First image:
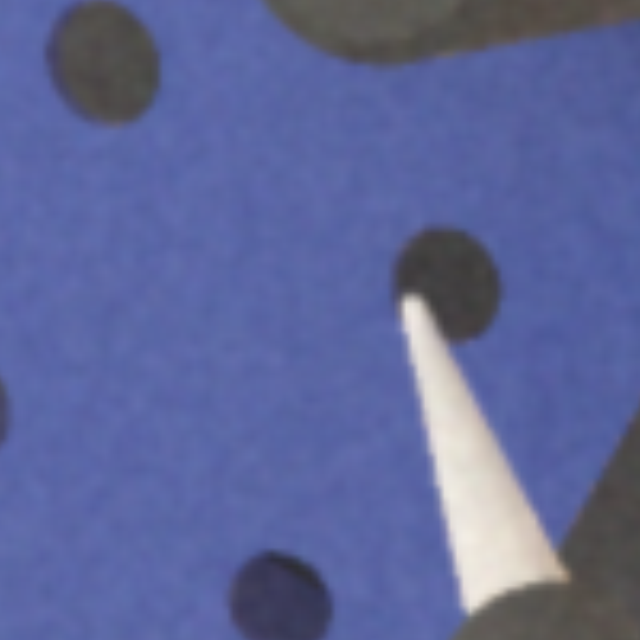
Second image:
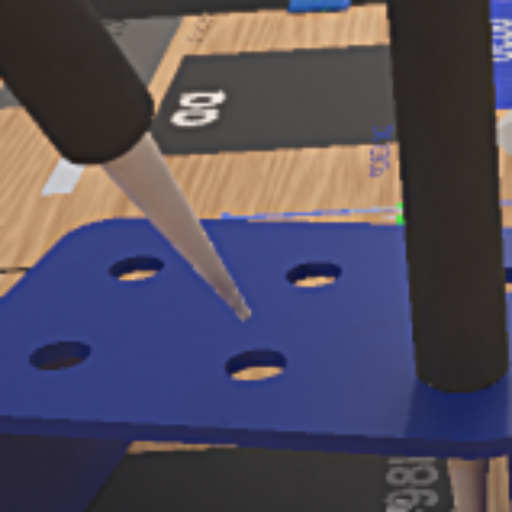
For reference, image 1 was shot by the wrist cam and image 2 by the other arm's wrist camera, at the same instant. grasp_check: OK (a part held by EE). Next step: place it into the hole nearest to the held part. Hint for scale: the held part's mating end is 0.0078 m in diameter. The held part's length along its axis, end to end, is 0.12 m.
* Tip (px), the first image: x=412, y=305
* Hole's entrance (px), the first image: x=445, y=287
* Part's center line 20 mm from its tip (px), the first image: x=467, y=459
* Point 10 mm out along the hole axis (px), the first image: x=415, y=304
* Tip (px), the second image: x=245, y=315
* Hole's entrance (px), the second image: x=255, y=364
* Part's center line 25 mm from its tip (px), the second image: x=168, y=210
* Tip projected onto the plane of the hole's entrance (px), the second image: x=251, y=362
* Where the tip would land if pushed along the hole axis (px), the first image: x=435, y=292
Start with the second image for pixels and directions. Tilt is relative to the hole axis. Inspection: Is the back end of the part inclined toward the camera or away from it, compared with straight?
The back end is inclined 26.9° toward the camera.
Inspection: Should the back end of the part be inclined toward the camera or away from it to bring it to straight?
The back end should be inclined 26.9° away from the camera.
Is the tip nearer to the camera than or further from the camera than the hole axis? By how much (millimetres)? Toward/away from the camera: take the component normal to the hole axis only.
0.7 mm further
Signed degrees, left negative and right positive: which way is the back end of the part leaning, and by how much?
-18.3°
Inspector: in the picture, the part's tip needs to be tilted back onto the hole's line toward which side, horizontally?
Left
